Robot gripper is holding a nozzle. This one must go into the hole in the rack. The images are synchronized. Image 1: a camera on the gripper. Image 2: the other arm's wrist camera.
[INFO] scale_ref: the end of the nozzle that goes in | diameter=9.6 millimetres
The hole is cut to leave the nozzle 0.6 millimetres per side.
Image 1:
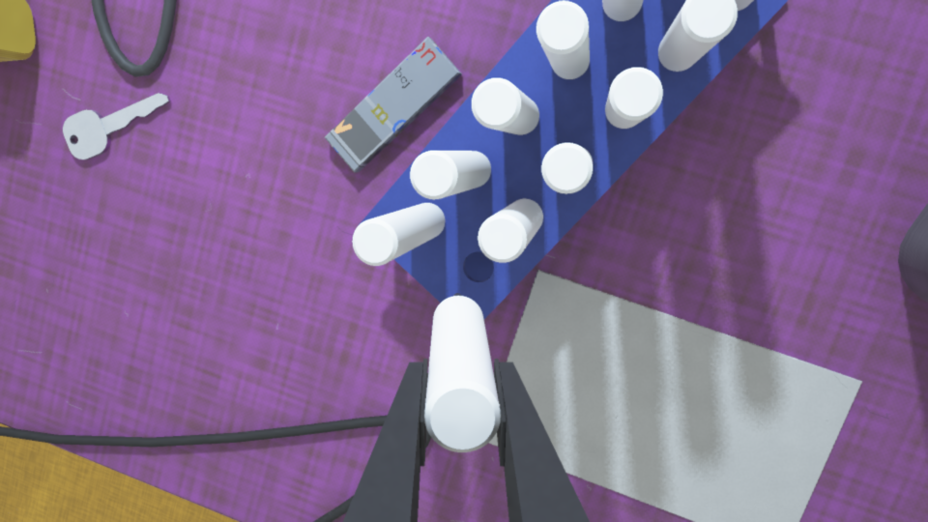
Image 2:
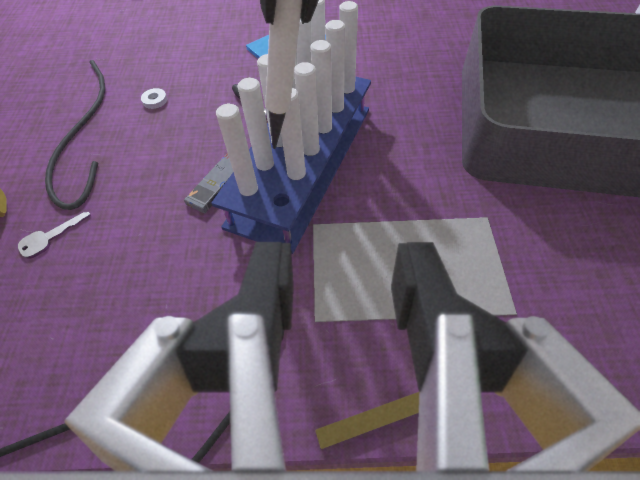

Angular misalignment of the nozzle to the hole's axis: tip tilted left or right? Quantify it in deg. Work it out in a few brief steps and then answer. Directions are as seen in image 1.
Tip at (457, 296)
50 mm back along its center line: (459, 345)
If it were straight, that would be at (416, 339)
The difference has a component of 42.6 px right
At about 4.47 px/mm, that's 42.6 / 4.47 = 9.5 mm
Its rear end leans asin(9.5 / 50) = 11° that way, so its tip points left
So: Left, 11 deg
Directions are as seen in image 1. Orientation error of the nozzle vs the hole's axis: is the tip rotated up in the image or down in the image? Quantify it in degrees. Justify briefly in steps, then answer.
Tip at (457, 296)
50 mm back along its center line: (459, 345)
If it were straight, that would be at (416, 339)
The difference has a component of 4.9 px down in the image
At about 4.44 px/mm, that's 4.9 / 4.44 = 1.1 mm
Its rear end leans asin(1.1 / 50) = 1° that way, so its tip points up in the image
So: Up, 1 deg
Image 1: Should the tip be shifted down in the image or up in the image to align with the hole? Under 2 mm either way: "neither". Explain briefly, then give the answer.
Tip at (457, 296), hole at (478, 267)
Gap along the axis ≈ 46.6 mm
Pushed straight in, it lands at (481, 270)
Its miss has a component of 3.2 px down in the image
Scale that way ≈ 2.84 px/mm
Offset = 3.2 / 2.84 = 1.1 mm
So: neither
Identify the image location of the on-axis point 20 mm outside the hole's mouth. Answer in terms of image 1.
(468, 276)
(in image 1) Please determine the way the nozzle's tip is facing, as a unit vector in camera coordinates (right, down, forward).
[0.00, -0.16, 0.99]
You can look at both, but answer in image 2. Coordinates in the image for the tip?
(274, 147)
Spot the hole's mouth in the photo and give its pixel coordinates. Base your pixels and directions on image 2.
(281, 199)
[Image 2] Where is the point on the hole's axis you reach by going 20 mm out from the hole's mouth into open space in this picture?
(277, 179)
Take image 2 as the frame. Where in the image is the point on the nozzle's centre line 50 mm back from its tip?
(281, 64)
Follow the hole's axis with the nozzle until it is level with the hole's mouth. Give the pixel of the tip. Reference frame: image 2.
(283, 200)
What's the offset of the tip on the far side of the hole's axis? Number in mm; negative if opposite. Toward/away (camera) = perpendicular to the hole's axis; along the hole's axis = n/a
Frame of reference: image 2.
-1.0
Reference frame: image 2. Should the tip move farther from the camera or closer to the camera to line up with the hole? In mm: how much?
Farther, 1.0 mm
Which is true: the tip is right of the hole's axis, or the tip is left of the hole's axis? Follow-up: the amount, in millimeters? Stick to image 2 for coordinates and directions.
Right, 1.3 mm
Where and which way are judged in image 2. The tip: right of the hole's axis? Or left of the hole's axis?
Right
